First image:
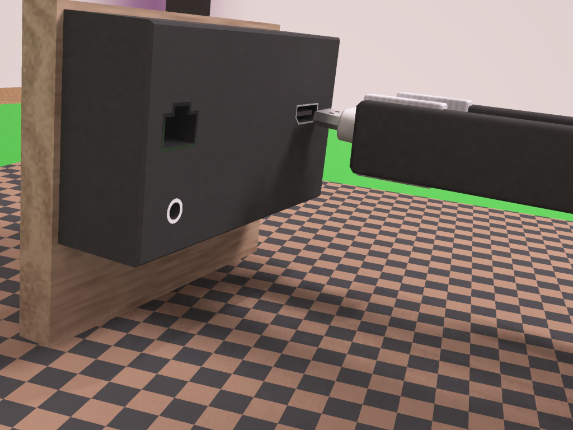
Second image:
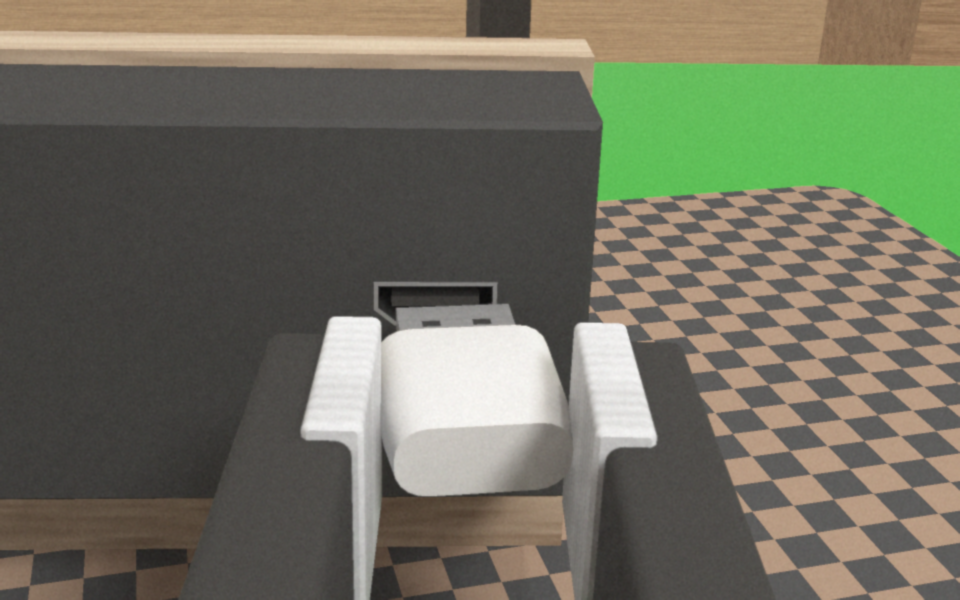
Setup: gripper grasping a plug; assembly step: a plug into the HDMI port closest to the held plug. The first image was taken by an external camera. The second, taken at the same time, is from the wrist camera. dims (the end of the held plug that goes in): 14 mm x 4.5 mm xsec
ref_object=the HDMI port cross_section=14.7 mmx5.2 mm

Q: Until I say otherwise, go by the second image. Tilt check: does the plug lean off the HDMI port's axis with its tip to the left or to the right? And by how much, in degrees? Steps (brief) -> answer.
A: Tip at [452, 320]
20 mm back along its center line: [473, 412]
If it were straight, that would be at [456, 403]
The difference has a component of 16.8 px to the right
At about 9.09 px/mm, that's 16.8 / 9.09 = 1.8 mm
Its tail end leans asin(1.8 / 20) = 5° that way, so its tip points to the left
Answer: left, 5°

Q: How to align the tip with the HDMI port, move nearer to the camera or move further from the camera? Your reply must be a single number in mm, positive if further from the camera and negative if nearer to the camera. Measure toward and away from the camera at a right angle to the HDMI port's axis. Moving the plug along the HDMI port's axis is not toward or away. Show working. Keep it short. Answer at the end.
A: The second image: tip at [452, 320], HDMI port at [435, 304]
The first image: tip at [320, 116], HDMI port at [306, 113]
Let g be the gap along the axis, d the offset away from the second image's camera, and s the offset to the right in the second image
s ≈ 2.0 mm
In the second image it looks 2.1 mm out along the axis: 0.44 g + 0.9 d - 0.01 s = 2.1
In the first image it looks 4.4 mm out along the axis: 0.91 g + 0.07 d + 0.41 s = 4.4
Solving: g = 3.9 mm, d = 0.4 mm
Answer: -0.4

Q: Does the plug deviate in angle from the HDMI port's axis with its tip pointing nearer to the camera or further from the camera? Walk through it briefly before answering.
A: If it were straight, the plug would be seen about 27° from end-on
It's seen about 32° from end-on
Its tail end leans 32 - 27 = 5° further from the camera, so its tip points nearer to the camera
Answer: nearer
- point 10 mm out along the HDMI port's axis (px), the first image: [335, 118]
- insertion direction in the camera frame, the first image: [-0.88, -0.22, 0.42]
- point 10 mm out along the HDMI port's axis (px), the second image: [436, 340]
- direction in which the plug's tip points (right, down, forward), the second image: [-0.14, -0.49, 0.86]
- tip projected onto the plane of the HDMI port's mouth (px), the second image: [451, 306]
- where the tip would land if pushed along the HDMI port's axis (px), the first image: [309, 114]

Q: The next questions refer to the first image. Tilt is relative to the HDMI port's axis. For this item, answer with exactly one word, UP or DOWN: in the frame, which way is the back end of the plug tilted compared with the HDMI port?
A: DOWN

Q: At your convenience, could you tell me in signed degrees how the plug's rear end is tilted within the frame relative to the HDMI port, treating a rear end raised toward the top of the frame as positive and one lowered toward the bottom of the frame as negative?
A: -3°
